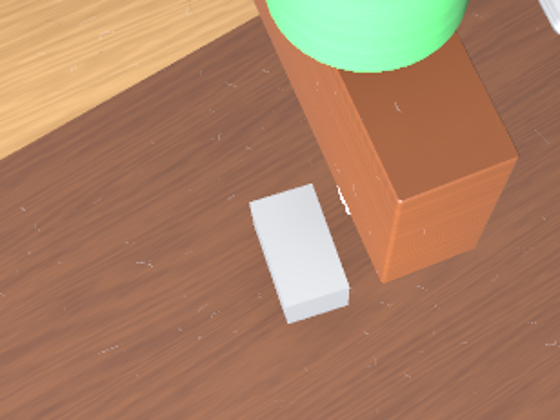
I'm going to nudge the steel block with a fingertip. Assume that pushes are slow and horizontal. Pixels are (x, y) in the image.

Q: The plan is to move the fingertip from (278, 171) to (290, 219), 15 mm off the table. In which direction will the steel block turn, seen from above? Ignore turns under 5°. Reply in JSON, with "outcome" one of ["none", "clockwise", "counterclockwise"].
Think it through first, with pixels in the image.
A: In the image, it goes mostly down.
The center of mass is at (299, 254).
The push's line passes through the center of mass.
Pushing down, through the center of mass, slides it with almost no turn.
Answer: {"outcome": "none"}
